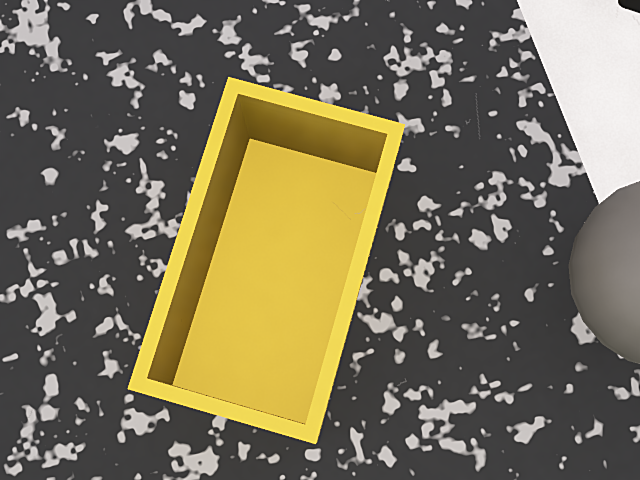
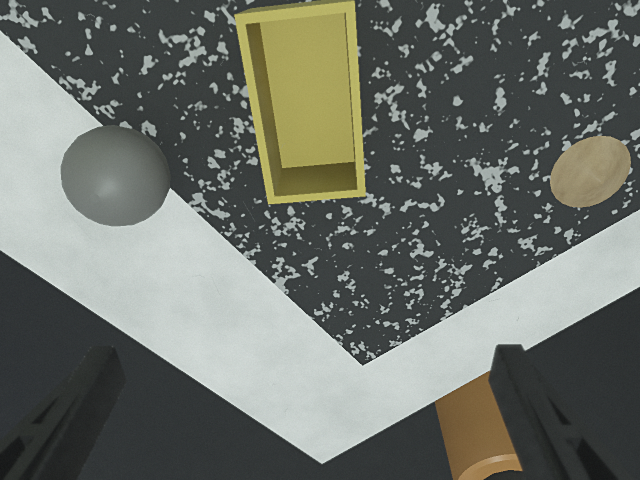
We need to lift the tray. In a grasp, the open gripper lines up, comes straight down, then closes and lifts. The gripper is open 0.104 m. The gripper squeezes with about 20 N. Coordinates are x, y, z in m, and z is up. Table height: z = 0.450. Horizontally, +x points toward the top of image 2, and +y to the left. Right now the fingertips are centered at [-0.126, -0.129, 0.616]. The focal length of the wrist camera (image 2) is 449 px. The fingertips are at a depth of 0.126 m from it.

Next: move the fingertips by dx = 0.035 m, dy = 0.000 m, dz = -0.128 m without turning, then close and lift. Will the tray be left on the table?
No.

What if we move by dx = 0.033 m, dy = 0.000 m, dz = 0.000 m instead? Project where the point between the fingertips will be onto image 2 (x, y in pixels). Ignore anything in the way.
[301, 264]

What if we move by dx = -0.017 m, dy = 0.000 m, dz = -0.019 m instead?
[307, 358]
